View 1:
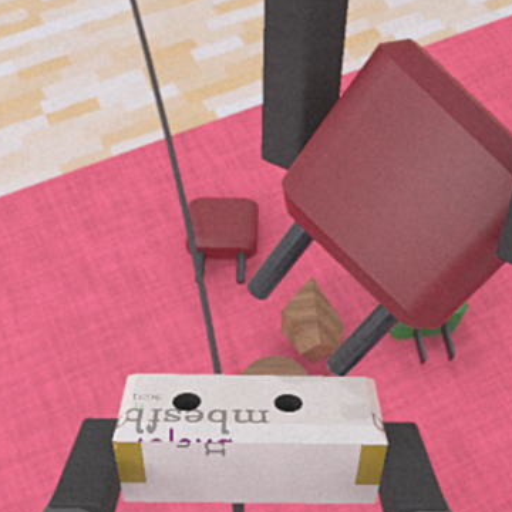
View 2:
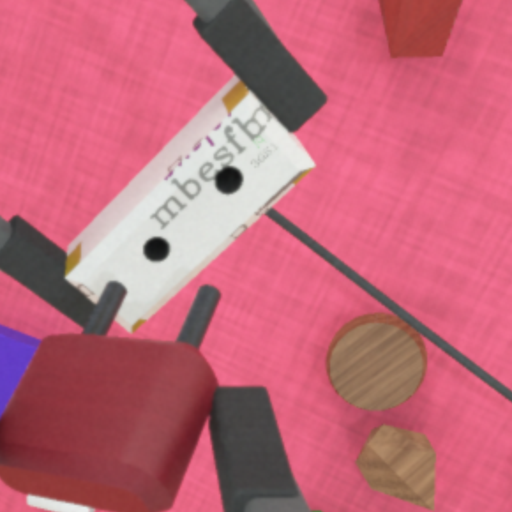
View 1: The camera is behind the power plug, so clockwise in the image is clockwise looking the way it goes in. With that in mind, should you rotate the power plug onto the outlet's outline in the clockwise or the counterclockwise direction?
Rotate it in the counterclockwise direction.

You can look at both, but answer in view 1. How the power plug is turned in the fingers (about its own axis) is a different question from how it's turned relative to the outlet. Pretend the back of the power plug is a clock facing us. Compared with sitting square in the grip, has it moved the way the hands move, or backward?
It has moved backward, 22.6°.

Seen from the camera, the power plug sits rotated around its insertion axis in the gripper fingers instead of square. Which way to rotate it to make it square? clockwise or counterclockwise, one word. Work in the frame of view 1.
clockwise

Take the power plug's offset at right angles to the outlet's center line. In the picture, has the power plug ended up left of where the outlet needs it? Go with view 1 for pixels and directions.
No

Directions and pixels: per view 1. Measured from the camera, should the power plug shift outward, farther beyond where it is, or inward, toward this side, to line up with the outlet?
Inward

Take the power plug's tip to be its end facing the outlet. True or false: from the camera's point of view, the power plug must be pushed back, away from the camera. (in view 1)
False

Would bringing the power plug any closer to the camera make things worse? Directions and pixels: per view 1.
No

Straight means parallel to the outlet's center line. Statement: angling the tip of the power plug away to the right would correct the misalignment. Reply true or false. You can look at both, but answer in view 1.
true

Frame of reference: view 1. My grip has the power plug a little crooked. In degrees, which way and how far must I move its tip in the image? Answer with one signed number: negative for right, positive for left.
-33.7°

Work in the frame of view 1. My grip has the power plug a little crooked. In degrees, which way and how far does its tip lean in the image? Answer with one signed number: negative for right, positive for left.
33.7°
